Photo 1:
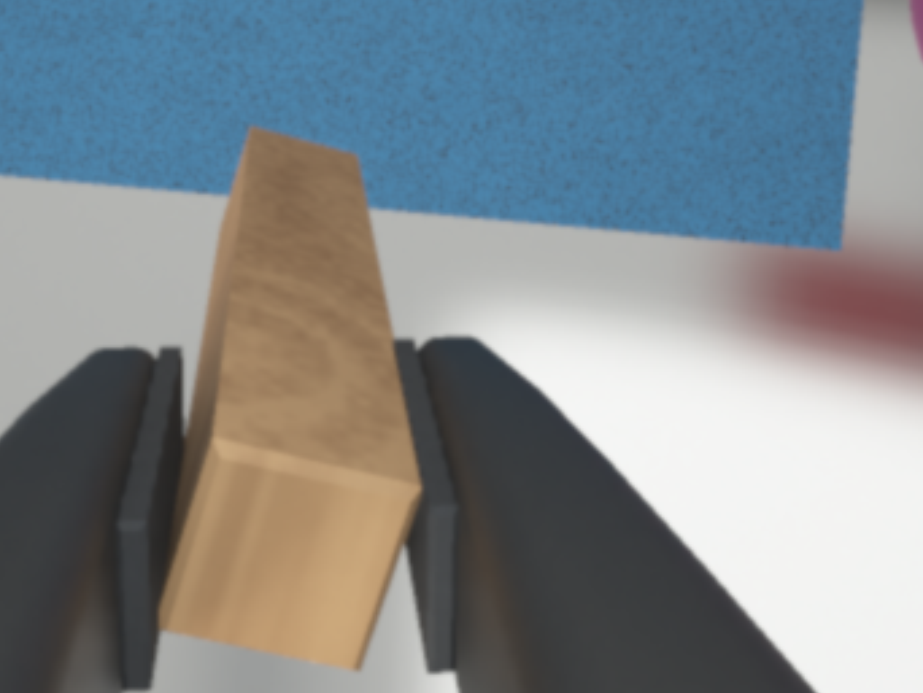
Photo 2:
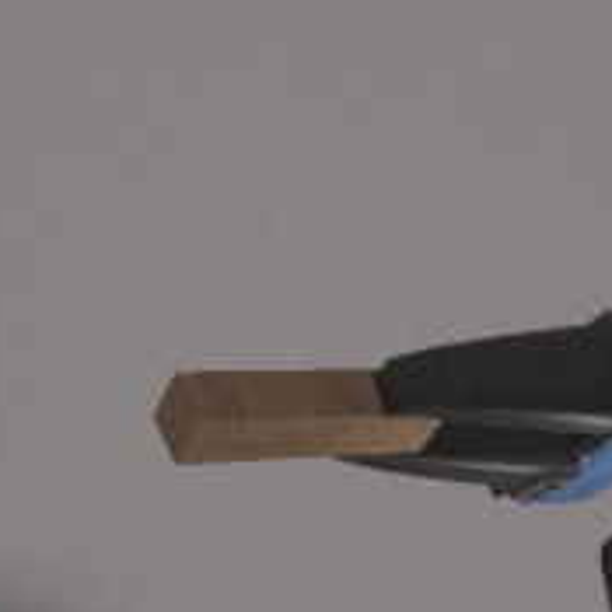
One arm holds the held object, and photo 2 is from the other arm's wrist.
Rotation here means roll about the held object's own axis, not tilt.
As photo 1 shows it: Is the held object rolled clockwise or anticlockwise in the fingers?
clockwise
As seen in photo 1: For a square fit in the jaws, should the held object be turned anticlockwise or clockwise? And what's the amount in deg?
anticlockwise, 17 degrees
